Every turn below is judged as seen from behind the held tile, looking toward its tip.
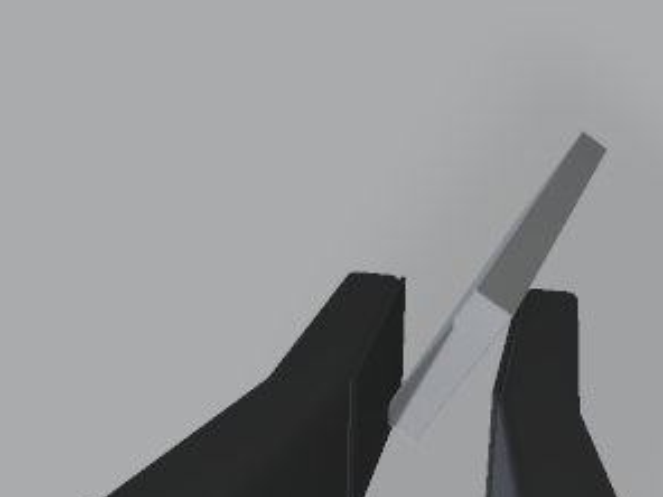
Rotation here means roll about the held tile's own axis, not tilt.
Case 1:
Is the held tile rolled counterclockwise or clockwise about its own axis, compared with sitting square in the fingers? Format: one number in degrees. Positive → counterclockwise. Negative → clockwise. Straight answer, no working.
-30
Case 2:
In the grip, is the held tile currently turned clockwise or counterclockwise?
Clockwise
